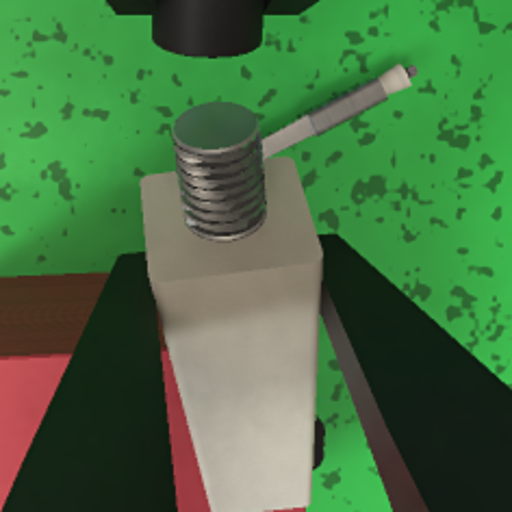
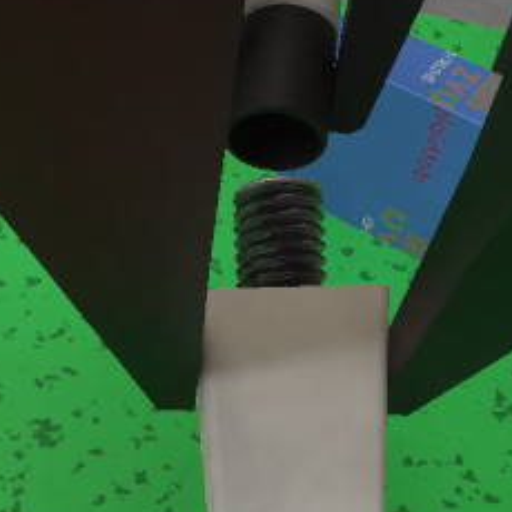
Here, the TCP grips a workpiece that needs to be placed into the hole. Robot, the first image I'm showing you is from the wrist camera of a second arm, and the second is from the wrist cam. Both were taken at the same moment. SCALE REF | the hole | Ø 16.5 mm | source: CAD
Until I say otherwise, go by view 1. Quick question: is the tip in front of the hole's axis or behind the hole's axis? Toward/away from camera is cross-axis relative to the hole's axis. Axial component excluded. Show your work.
View 1: tip at [214, 124], hole at [206, 41]
View 2: tip at [277, 191], hole at [274, 141]
Let g be the gap along the axis, d the offset away from view 1's camera, and s the offset to the right in view 1
s ≈ 2.1 mm
In view 1 it looks 14.6 mm out along the axis: 0.95 g - 0.31 d = 14.6
In view 2 it looks 8.0 mm out along the axis: 0.82 g + 0.58 d - 0.05 s = 8.0
Solving: g = 13.6 mm, d = -5.3 mm
So: In front

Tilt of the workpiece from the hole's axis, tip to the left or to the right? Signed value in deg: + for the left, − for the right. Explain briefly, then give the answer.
Tip at [214, 124]
50 mm back along its center line: [237, 323]
If it were straight, that would be at [203, 361]
The difference has a component of 33.6 px to the right
At about 5.08 px/mm, that's 33.6 / 5.08 = 6.6 mm
Its back end leans asin(6.6 / 50) = 8° that way, so its tip points to the left
So: 8

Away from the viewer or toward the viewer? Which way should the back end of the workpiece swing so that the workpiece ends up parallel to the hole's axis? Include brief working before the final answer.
Tip at [214, 124]
50 mm back along its center line: [237, 323]
If it were straight, that would be at [203, 361]
The difference has a component of 33.3 px away from the viewer
At about 2.99 px/mm, that's 33.3 / 2.99 = 11.1 mm
Its back end leans asin(11.1 / 50) = 13° that way, so its tip points toward the viewer
So: Toward
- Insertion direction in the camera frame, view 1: [0.00, -0.93, -0.36]
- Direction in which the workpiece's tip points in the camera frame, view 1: [-0.16, -0.83, -0.54]
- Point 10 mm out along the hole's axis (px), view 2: [268, 189]
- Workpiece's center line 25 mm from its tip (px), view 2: [283, 333]
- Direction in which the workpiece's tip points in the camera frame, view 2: [-0.03, -1.00, 0.08]
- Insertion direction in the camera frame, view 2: [0.13, -0.95, 0.29]
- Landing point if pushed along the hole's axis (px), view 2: [285, 123]
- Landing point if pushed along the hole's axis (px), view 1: [218, 50]

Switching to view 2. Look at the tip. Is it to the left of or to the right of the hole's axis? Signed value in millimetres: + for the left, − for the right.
-1.7

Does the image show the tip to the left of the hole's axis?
No
